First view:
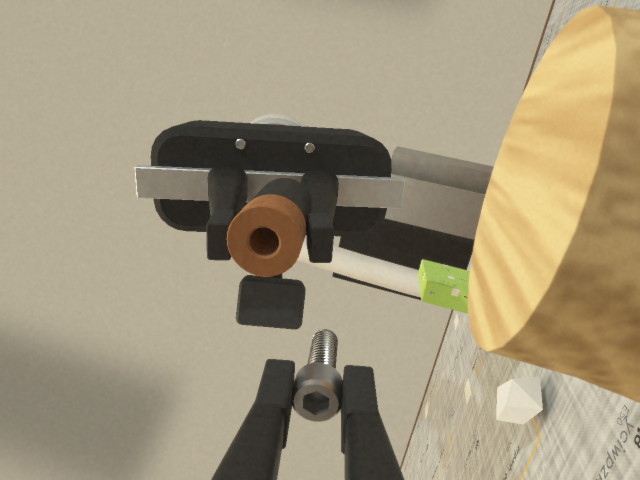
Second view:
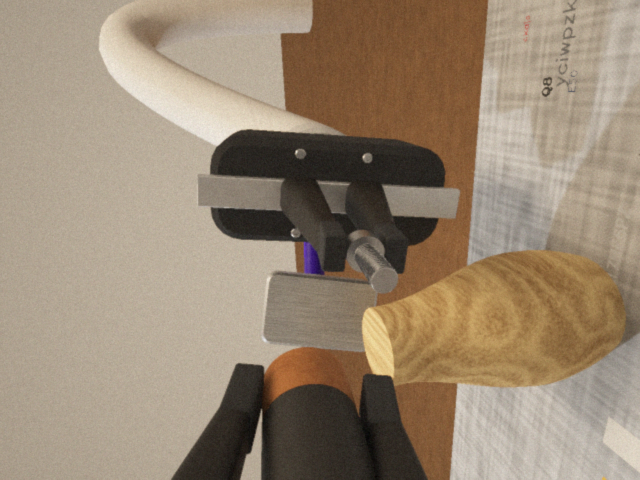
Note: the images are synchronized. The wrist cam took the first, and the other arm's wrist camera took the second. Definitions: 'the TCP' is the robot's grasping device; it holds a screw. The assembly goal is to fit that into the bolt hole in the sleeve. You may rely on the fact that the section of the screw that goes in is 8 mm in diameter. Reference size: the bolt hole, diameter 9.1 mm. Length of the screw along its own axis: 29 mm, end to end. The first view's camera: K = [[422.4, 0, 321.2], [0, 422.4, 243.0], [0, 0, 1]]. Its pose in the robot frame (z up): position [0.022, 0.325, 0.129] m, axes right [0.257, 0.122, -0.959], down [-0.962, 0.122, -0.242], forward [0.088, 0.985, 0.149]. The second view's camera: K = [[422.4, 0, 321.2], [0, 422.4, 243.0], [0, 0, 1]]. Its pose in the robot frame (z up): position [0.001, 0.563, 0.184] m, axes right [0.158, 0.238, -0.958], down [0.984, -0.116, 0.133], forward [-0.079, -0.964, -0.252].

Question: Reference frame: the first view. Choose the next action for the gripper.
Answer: Move the screw 25.8 mm to the left and 22.4 mm toward the viewer. Then push it straight in.
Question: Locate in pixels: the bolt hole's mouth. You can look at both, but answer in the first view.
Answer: [263, 242]
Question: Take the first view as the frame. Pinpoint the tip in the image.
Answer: [325, 339]
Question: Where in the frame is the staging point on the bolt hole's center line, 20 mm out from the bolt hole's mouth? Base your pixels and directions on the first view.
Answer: [249, 267]
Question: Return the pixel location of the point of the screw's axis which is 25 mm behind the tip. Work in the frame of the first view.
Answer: [317, 393]
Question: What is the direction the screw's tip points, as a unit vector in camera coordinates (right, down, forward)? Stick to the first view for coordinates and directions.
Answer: [0.09, -0.32, 0.94]
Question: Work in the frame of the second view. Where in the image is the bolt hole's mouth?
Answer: [305, 382]
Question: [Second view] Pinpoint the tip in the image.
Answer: [384, 280]
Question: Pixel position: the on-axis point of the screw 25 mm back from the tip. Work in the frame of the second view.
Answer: [362, 250]
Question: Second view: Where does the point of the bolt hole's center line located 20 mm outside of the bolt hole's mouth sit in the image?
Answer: [299, 342]
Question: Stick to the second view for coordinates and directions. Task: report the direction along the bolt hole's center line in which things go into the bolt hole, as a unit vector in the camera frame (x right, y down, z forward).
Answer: [0.12, 0.32, -0.94]
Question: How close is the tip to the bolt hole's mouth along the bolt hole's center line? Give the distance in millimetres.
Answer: 7.3 mm
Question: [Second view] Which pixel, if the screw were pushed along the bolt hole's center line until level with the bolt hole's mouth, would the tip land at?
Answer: [392, 292]
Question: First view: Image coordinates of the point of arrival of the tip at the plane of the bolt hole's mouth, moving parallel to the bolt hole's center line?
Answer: [326, 327]
